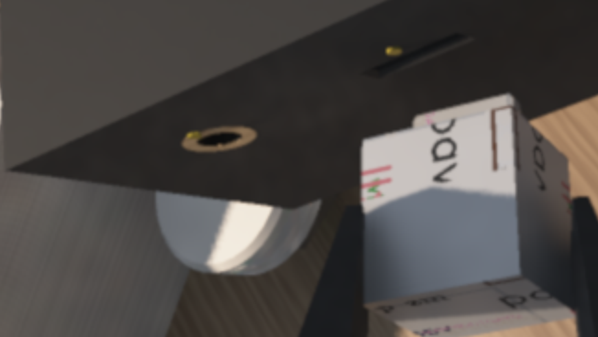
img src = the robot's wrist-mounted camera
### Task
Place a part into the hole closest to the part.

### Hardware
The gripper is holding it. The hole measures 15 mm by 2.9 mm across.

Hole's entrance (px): [416, 56]
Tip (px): [466, 108]
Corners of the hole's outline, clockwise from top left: [367, 72], [454, 35], [467, 40], [380, 76]
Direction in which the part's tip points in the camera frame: [-0.04, -0.83, 0.55]
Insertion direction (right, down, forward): [-0.19, -0.89, 0.42]
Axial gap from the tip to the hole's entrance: 8 mm
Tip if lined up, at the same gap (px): [426, 114]
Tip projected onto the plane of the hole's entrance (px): [455, 52]
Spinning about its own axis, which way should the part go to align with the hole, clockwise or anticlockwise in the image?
It should go anticlockwise.
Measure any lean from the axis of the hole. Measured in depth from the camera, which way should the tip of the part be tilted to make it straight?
Toward the camera
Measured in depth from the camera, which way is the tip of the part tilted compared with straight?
Away from the camera
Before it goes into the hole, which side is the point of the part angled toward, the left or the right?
It's angled toward the right.
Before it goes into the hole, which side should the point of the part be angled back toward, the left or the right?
It should be angled back toward the left.
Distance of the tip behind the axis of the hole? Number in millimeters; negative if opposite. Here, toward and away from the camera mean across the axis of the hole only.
1
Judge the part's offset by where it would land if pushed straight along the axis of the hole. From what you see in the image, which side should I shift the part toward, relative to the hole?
The left
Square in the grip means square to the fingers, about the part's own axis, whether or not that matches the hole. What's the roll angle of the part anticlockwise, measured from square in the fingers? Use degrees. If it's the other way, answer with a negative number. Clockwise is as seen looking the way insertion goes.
25.0
